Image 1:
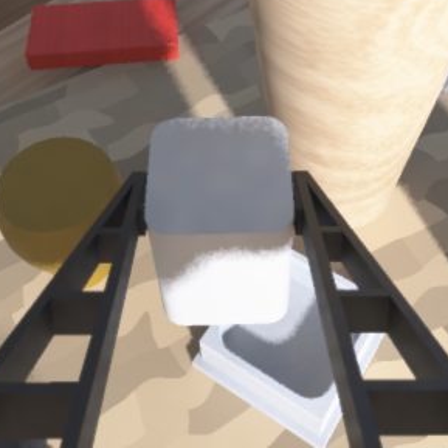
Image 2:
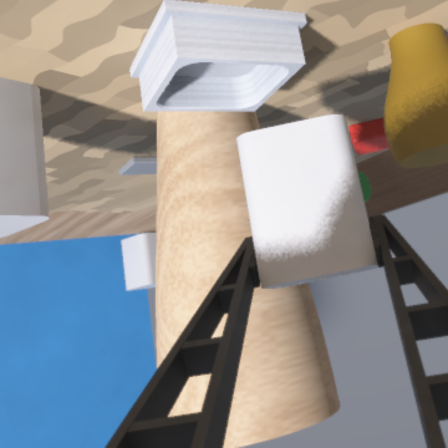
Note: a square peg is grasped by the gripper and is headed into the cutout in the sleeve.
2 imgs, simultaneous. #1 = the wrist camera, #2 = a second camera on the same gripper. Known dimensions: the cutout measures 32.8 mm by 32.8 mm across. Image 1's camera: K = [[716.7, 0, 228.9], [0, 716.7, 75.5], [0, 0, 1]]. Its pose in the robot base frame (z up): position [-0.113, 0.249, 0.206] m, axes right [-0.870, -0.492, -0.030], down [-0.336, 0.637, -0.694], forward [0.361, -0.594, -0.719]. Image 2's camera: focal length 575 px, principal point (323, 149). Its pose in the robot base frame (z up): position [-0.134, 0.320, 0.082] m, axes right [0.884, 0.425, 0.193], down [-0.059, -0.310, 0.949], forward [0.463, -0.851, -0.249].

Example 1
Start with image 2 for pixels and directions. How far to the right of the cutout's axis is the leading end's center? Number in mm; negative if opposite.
+19.3
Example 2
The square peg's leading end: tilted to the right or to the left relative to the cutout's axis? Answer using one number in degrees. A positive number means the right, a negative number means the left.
0.0
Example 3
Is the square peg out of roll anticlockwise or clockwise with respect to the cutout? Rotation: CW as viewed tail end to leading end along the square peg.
anticlockwise
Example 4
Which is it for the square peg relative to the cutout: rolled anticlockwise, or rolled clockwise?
anticlockwise
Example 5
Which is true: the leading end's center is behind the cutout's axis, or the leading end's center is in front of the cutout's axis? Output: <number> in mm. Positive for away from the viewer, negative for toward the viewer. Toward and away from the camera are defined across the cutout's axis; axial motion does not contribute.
+4.8
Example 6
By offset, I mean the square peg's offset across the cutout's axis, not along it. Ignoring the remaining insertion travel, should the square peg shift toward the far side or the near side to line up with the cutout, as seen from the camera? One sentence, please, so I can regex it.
It should shift toward the near side.
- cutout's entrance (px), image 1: (294, 321)
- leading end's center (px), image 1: (225, 266)
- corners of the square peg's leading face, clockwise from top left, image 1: (168, 216), (281, 213), (289, 322), (162, 325)
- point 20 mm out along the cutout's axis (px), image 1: (297, 286)
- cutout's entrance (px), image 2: (221, 88)
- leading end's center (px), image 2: (295, 138)
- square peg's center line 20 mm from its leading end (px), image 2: (307, 201)
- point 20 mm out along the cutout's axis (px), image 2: (232, 151)
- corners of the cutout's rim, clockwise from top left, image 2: (184, 62), (293, 67), (250, 108), (153, 108)
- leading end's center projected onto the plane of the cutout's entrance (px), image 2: (285, 83)
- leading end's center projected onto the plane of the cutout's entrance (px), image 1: (227, 298)
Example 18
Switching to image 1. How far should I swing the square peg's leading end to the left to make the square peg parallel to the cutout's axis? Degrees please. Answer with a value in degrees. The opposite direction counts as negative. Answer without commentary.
0.0
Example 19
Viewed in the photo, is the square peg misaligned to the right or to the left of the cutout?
Left
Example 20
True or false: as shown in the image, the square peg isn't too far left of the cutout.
False
